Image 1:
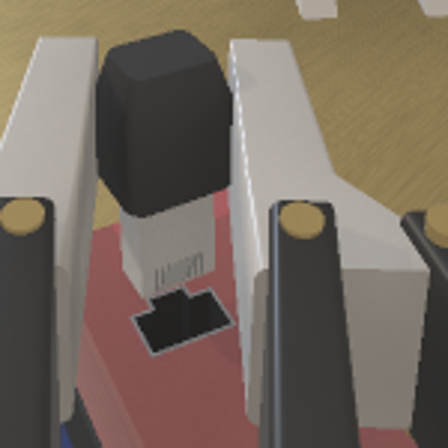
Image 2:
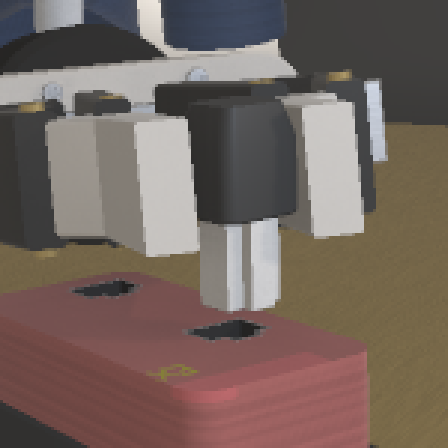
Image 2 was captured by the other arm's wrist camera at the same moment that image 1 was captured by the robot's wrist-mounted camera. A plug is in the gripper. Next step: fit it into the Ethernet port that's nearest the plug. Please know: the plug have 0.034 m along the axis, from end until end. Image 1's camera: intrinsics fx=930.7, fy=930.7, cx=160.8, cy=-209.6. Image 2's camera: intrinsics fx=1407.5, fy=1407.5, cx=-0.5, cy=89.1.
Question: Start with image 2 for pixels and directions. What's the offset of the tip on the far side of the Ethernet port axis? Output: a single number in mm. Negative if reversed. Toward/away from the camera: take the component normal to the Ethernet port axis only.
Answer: -2.7
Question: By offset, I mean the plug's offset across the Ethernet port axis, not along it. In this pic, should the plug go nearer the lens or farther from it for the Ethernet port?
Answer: Farther
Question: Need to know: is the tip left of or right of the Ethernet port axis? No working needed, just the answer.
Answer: right
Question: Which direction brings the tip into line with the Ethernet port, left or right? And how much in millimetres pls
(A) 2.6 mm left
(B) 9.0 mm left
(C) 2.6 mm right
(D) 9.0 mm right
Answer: A
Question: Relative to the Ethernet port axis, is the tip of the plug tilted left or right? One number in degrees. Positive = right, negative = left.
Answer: 0.0
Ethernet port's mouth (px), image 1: [182, 320]
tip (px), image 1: [169, 270]
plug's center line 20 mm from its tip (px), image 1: [164, 145]
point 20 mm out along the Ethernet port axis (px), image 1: [178, 195]
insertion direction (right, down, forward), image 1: [0.03, 0.98, 0.21]
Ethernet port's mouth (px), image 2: [225, 329]
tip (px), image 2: [240, 302]
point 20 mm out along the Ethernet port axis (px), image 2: [222, 213]
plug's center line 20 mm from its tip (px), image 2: [237, 184]
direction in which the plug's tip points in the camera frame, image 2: [0.04, 0.99, 0.11]
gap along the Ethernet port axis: 5.5 mm
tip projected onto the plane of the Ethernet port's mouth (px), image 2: [241, 334]
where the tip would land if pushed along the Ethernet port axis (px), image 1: [170, 303]
